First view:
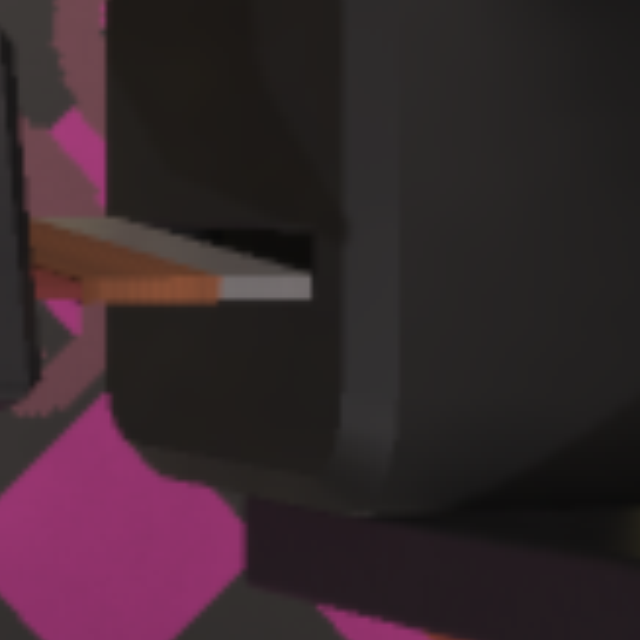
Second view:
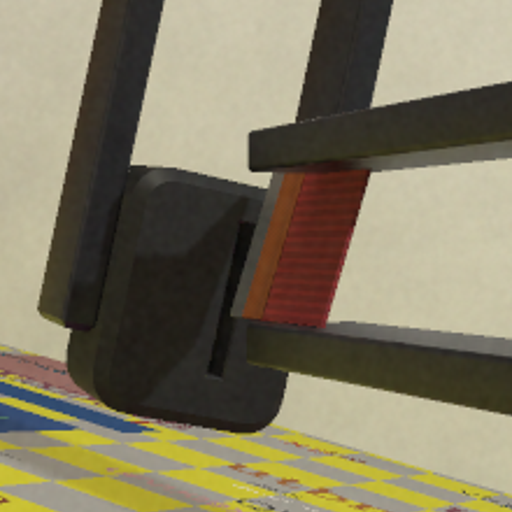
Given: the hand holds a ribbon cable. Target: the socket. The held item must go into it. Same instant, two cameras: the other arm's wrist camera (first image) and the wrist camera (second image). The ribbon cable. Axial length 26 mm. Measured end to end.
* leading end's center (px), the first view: [207, 255]
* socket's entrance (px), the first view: [221, 253]
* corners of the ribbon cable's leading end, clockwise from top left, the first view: [115, 217], [312, 274], [311, 298], [114, 238]
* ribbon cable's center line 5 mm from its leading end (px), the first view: [99, 257]
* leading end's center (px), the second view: [254, 244]
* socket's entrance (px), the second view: [231, 300]
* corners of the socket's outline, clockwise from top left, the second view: [241, 222], [255, 225], [222, 378], [207, 375]
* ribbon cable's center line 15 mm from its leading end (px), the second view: [304, 244]
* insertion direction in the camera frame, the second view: [-0.27, -0.09, 0.96]
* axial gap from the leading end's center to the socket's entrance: 3.7 mm
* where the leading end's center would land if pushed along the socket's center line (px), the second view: [244, 242]
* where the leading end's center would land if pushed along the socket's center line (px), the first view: [287, 255]

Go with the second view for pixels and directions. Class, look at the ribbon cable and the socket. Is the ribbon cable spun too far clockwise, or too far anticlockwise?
clockwise

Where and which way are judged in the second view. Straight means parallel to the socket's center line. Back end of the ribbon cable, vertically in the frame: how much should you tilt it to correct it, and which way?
4.4°, down

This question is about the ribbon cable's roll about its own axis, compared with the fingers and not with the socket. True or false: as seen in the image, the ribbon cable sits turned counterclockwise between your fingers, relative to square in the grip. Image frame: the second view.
False

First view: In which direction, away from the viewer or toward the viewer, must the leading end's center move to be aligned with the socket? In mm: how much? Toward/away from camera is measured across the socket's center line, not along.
7.8 mm away

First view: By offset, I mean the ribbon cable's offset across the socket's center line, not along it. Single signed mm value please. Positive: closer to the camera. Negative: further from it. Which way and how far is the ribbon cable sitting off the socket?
7.8
